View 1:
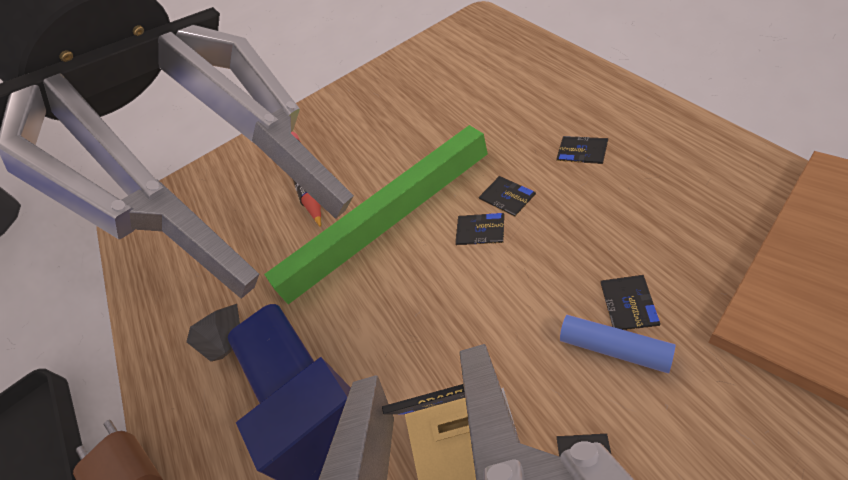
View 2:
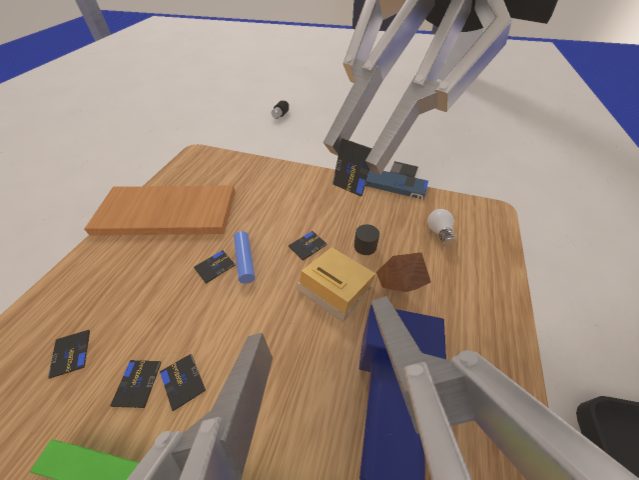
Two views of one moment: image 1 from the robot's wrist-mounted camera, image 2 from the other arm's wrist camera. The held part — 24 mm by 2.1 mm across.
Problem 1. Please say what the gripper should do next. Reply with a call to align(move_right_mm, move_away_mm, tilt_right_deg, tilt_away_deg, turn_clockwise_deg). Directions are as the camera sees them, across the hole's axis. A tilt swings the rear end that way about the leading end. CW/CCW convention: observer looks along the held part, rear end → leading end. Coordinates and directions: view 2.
align(1.0, -1.9, -1, -7, 0)
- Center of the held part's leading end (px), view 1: (437,401)
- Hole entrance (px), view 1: (463,422)
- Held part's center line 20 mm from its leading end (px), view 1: (430,399)
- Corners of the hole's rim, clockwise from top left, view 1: (437,425), (488,411), (490,419), (439,433)
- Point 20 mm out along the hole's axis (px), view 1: (457,418)
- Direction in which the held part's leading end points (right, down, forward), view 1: [0.13, 0.34, 0.93]
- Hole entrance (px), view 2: (329,275)
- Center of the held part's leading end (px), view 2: (347,190)
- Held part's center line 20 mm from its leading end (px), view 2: (353,162)
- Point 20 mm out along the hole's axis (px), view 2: (333,258)
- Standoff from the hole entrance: 82.2 mm
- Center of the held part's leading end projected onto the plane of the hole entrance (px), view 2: (328,273)
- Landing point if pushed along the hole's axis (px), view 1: (467,423)
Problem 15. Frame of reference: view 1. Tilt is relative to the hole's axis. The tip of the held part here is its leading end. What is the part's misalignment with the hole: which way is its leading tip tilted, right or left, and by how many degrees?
Left, 4 degrees
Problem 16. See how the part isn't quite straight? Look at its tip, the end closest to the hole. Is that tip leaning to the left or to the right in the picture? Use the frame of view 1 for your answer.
Left
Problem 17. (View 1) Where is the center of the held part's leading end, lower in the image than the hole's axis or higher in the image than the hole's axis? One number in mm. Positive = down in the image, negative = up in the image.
0.8
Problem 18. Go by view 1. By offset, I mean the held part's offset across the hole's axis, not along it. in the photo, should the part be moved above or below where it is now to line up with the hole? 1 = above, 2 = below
1
